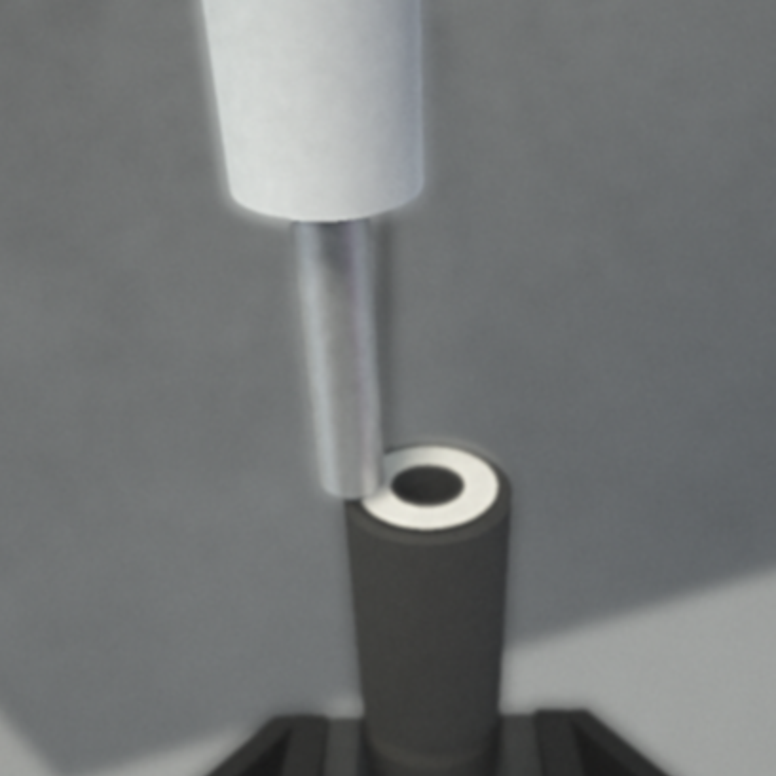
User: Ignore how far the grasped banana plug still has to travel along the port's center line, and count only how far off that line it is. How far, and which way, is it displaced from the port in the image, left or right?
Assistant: 5 mm left
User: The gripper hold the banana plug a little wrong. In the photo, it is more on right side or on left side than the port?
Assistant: Left side
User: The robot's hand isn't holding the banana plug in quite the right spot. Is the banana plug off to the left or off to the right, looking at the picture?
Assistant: It's off to the left.
